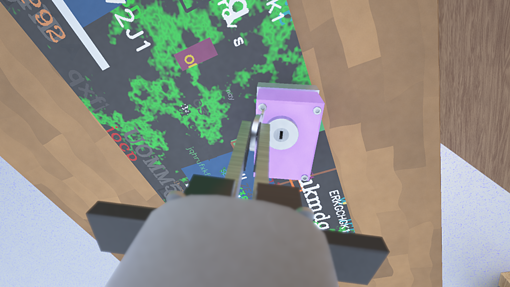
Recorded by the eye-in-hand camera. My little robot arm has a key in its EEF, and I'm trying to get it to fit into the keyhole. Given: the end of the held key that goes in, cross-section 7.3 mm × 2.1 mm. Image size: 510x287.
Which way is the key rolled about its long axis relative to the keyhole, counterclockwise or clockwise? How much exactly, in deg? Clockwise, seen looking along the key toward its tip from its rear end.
Can't tell exactly from this view: probably between 16° clockwise and 14° counterclockwise. A closer look or another angle would help.
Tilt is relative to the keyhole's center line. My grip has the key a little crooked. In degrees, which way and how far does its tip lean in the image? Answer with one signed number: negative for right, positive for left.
-6°
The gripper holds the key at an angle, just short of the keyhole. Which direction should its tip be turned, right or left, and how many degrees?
Left, 6 degrees
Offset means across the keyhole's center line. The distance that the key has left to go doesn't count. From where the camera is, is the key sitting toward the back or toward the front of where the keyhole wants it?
front
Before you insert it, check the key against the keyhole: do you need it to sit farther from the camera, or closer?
Farther
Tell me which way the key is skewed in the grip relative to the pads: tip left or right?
right
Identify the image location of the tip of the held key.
(264, 111)
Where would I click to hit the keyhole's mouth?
(281, 135)
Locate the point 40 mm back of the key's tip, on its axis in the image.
(254, 135)
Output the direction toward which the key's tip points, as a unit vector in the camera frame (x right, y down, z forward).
[0.17, -0.51, 0.84]
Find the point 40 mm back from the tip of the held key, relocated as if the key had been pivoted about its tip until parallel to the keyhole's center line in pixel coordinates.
(261, 134)
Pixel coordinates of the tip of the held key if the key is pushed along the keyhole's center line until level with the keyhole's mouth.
(264, 110)
